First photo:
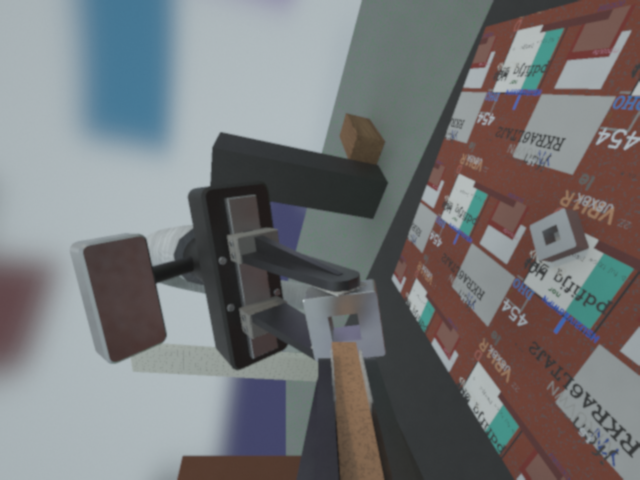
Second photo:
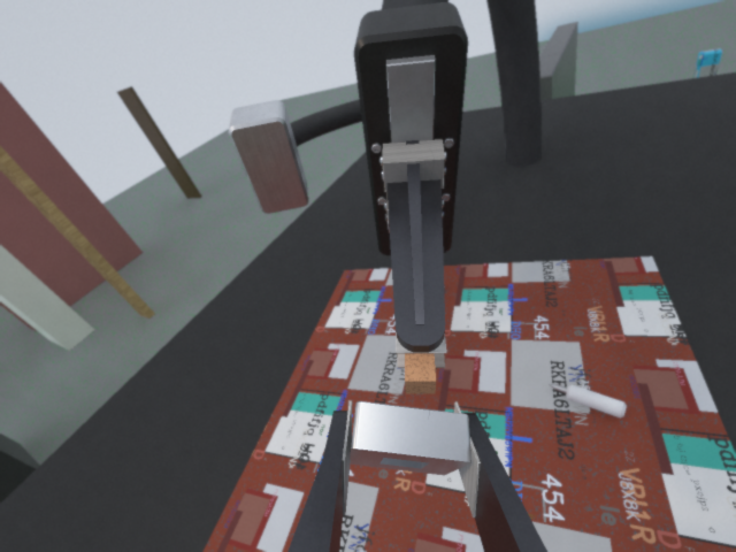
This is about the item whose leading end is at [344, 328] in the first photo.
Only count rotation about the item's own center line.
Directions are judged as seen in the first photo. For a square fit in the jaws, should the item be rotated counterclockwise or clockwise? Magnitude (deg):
Clockwise, 4°
